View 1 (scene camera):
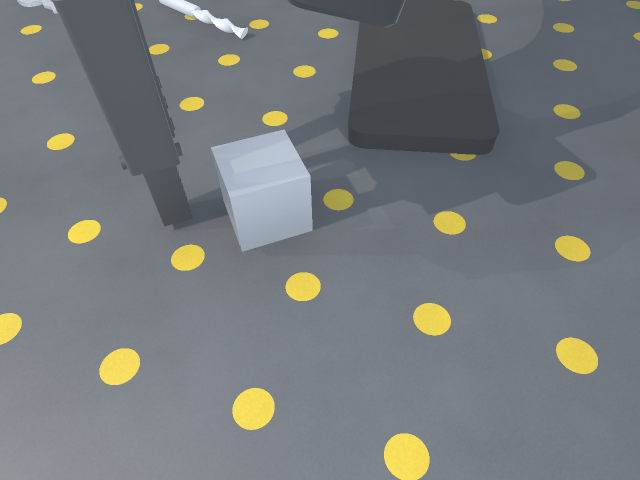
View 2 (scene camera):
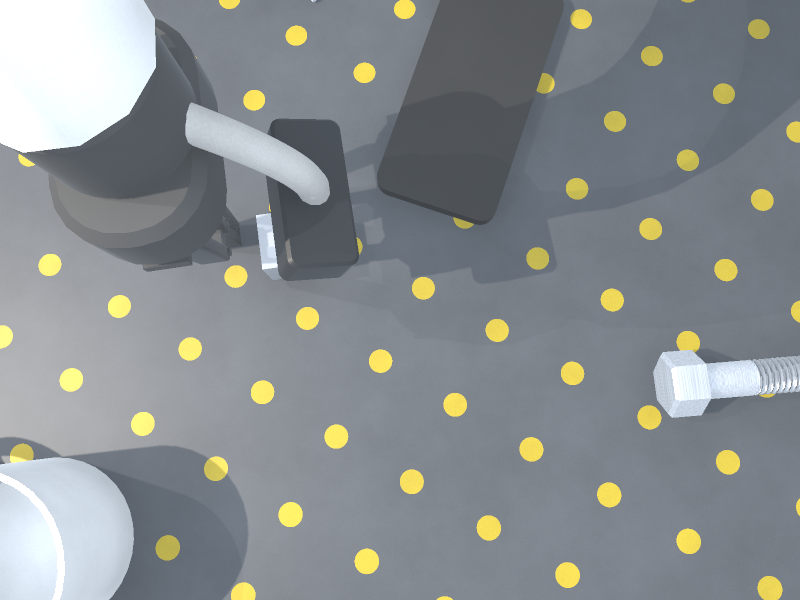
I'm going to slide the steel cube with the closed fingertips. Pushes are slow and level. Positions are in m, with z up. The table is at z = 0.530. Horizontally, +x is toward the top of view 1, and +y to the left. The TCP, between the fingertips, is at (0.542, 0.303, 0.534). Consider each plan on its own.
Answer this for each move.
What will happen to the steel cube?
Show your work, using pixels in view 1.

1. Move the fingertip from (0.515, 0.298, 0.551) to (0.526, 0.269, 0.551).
Center of mass: (263, 190)
Path: (163, 231) to (246, 208)
Looking along the push, its line passes 0.013 m right of the center of mass.
Pushing on the right turns it counterclockwise.
Answer: It slides, and turns counterclockwise by about 10° (seen from above).

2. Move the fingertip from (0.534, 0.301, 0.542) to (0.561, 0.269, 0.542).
Center of mass: (263, 190)
Path: (172, 211) to (256, 166)
Looking along the push, its line passes 0.018 m left of the center of mass.
Pushing on the left turns it clockwise.
Answer: It slides, and turns clockwise by about 40° (seen from above).

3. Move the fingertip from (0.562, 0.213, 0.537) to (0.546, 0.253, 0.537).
Center of mass: (263, 190)
Path: (382, 173) to (292, 198)
Looking along the push, its line passes 0.001 m left of the center of mass.
That leaves almost no lever to turn it.
Answer: It slides along with almost no turn.

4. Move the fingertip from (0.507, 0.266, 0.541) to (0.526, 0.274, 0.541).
Center of mass: (263, 190)
Path: (252, 265) to (238, 226)
Looking along the push, its line passes 0.014 m left of the center of mass.
Pushing on the left turns it clockwise.
Answer: It slides, and turns clockwise by about 25° (seen from above).
